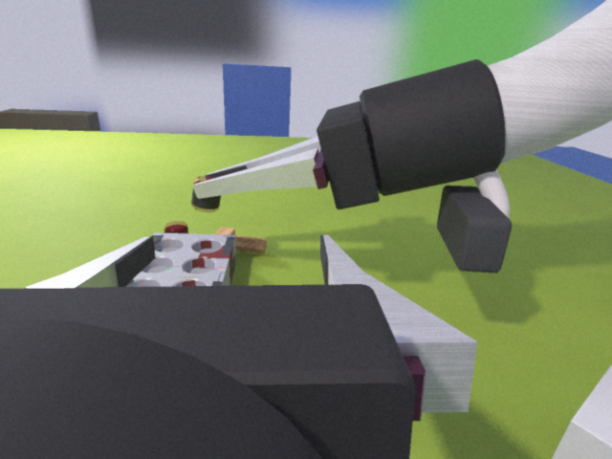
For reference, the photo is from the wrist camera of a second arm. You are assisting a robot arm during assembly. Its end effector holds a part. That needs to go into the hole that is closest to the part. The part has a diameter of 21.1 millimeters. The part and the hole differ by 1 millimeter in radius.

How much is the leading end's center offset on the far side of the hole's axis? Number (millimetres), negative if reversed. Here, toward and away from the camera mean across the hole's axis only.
0
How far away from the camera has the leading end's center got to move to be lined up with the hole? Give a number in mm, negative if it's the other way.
0
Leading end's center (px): [205, 208]
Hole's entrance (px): [207, 245]
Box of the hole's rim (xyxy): [192, 239, 221, 252]
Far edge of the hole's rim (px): [206, 239]
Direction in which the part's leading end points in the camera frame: [-0.23, 0.89, 0.38]
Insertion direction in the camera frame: [-0.05, 0.91, 0.42]
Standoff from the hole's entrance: 33 mm
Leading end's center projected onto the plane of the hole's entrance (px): [207, 245]
